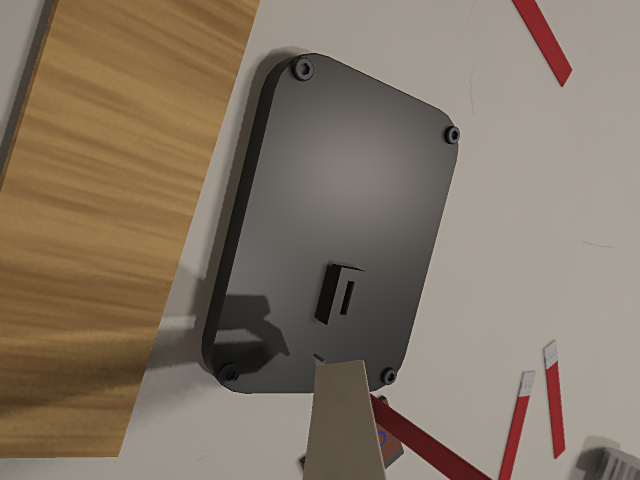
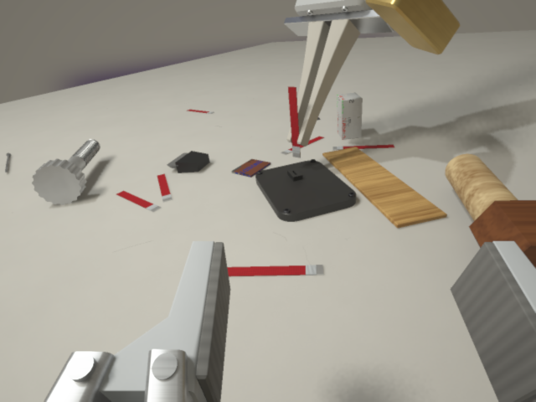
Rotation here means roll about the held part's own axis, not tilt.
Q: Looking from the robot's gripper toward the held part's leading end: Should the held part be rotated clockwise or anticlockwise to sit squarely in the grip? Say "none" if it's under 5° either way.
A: Clockwise

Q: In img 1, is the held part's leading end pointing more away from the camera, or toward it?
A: Away

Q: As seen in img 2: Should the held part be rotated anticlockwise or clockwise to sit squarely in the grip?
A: Clockwise

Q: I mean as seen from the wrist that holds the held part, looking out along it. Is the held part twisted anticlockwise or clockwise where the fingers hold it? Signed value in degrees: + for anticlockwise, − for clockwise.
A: 8
